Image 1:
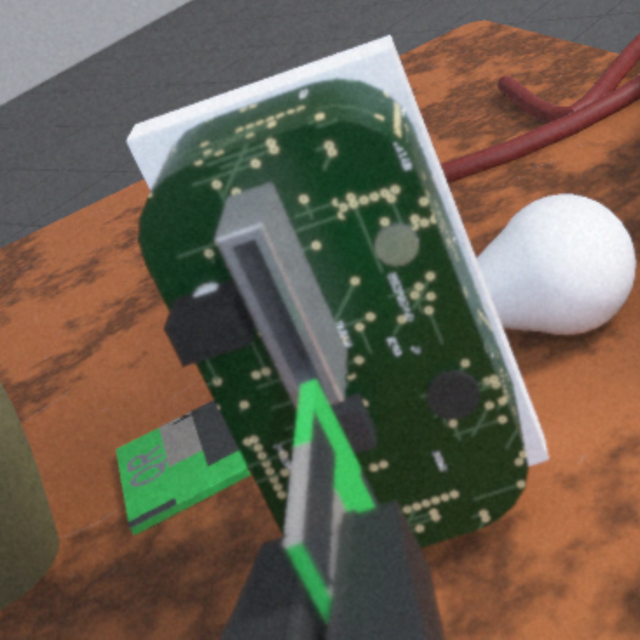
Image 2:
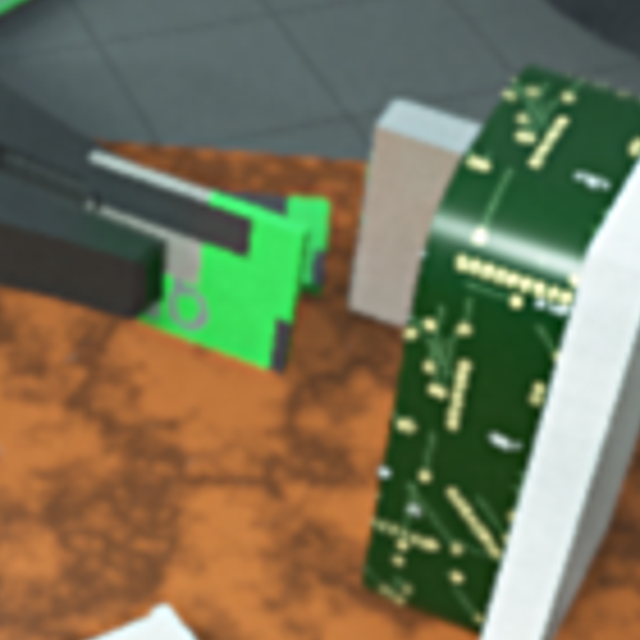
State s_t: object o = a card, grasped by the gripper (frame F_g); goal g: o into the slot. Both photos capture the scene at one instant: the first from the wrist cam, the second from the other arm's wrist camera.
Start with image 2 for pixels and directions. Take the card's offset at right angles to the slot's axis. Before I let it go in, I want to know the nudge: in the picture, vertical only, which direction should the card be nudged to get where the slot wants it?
Up
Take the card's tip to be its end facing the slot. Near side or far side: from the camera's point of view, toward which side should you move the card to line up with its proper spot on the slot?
Near side
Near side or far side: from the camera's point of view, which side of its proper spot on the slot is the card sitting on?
Far side
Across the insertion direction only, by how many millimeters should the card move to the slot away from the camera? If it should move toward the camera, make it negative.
-9 mm
